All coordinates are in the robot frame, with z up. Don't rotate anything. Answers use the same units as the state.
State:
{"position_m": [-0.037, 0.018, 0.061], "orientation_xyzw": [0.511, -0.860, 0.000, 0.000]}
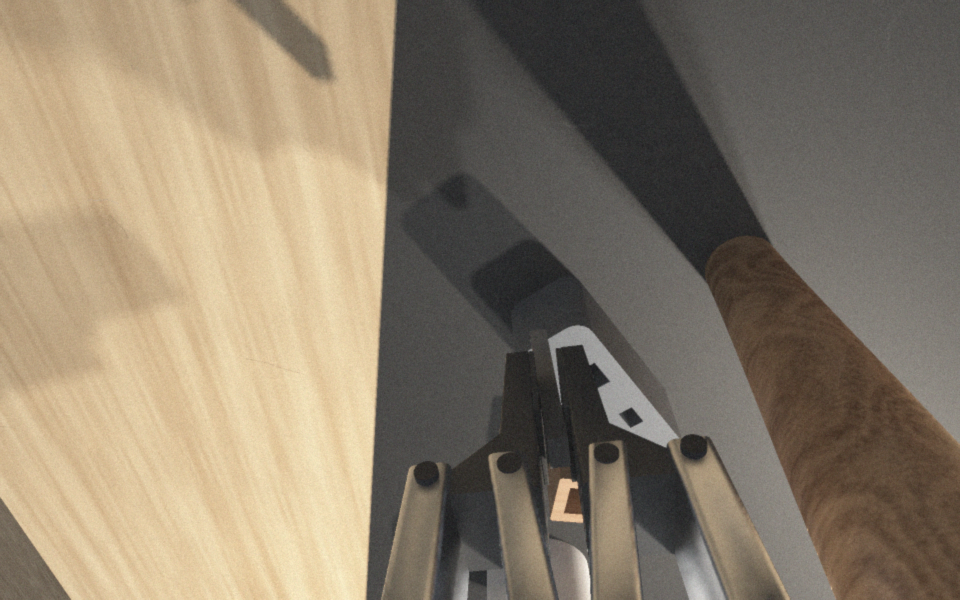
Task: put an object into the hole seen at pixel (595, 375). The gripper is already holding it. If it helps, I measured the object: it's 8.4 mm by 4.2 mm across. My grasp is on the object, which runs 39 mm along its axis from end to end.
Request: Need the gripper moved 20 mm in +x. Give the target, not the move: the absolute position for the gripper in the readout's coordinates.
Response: [-0.017, 0.018, 0.061]

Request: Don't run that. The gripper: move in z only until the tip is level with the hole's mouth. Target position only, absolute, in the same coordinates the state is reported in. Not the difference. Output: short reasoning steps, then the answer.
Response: Now at [-0.037, 0.018, 0.061]
Move by [0.000, 0.000, -0.016]
x: -0.037 + 0.000 = -0.037
y: 0.018 + 0.000 = 0.018
z: 0.061 - 0.016 = 0.045
=> [-0.037, 0.018, 0.045]
